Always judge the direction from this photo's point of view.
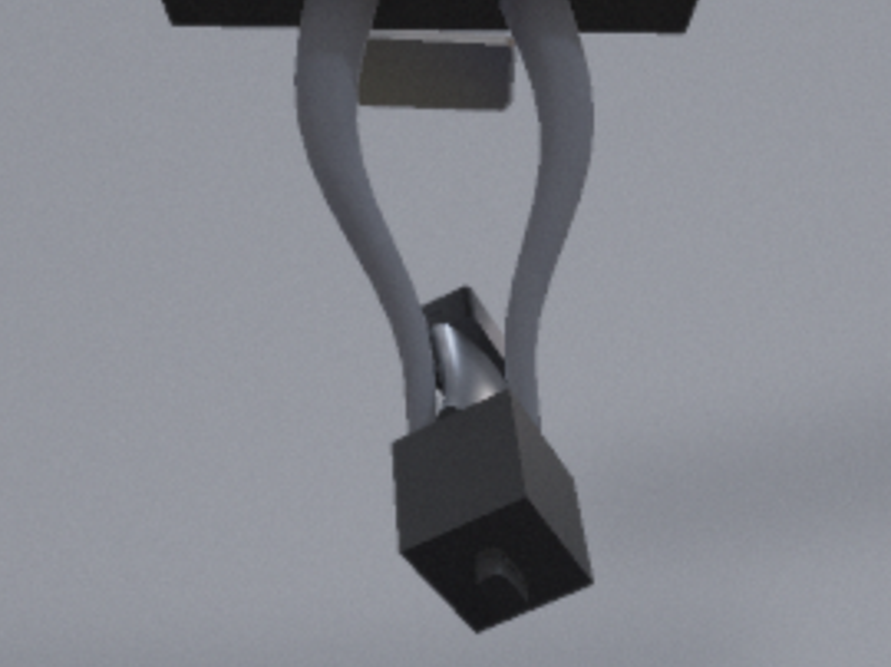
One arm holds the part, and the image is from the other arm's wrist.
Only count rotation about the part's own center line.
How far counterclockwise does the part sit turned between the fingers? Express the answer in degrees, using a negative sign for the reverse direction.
+28
